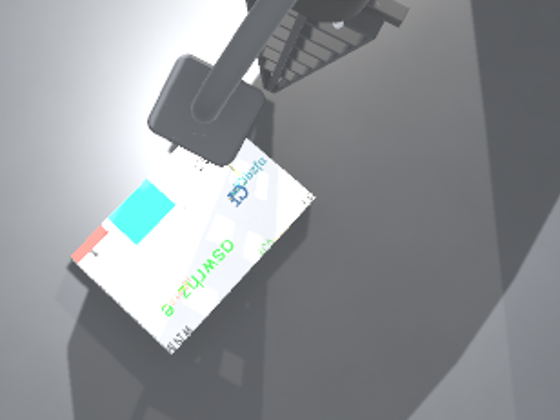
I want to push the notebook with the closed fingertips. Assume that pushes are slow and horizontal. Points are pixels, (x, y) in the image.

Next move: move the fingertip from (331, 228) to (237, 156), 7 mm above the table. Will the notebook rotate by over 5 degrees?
Yes.
